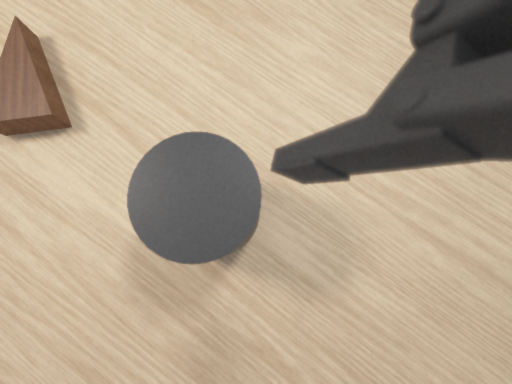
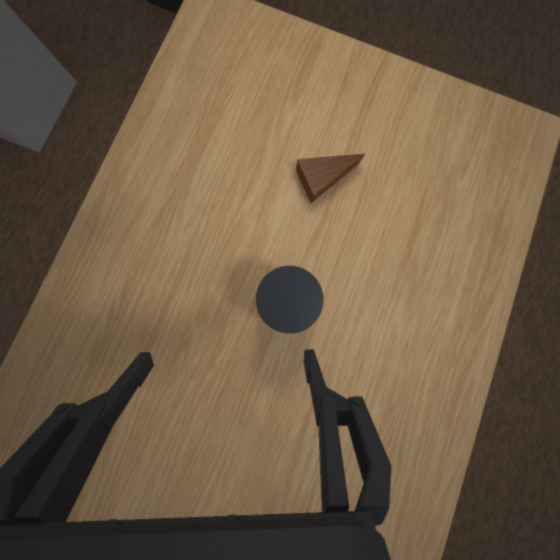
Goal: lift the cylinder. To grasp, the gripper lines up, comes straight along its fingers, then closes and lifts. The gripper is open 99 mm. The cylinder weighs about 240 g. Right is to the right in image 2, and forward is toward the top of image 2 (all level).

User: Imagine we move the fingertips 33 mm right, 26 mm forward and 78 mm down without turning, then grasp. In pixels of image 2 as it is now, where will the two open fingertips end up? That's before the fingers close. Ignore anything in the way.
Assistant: (228, 312) and (325, 311)

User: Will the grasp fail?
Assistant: No.

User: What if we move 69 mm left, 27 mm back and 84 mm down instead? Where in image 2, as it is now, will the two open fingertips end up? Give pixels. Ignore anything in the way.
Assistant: (126, 364) and (225, 363)

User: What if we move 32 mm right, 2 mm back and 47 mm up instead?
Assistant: (168, 390) and (387, 385)

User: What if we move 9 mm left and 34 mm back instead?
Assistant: (135, 414) and (290, 410)

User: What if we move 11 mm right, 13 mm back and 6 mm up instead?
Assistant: (163, 382) and (322, 379)

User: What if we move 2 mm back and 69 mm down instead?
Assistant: (191, 342) and (294, 340)

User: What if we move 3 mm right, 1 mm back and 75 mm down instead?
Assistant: (196, 339) and (296, 338)

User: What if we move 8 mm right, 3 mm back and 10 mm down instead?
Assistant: (171, 358) and (312, 356)

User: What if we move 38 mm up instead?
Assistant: (110, 378) and (313, 374)
